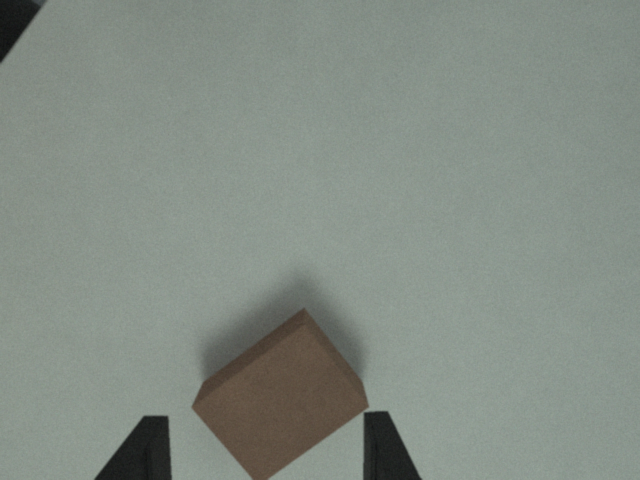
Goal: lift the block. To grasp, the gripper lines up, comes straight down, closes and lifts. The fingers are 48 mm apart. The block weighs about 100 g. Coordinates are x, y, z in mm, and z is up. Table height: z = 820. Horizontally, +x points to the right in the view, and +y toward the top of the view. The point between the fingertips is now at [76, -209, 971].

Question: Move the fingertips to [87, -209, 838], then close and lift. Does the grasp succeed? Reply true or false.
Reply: false

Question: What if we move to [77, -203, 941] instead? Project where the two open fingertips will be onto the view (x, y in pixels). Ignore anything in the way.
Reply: [197, 382] and [354, 379]

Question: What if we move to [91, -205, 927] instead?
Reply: [250, 370] and [393, 367]

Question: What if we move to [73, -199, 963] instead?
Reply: [165, 405] and [349, 401]

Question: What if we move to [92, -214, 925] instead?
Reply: [254, 392] and [394, 390]

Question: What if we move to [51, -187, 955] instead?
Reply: [90, 350] and [267, 347]

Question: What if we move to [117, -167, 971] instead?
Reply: [335, 294] and [533, 291]
